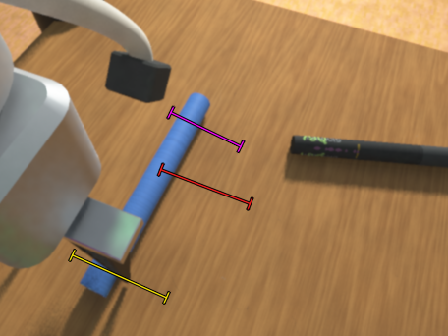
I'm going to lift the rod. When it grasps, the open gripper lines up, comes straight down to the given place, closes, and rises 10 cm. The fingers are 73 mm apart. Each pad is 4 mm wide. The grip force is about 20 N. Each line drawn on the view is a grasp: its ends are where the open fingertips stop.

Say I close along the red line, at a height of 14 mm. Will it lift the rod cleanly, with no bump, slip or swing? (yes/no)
no
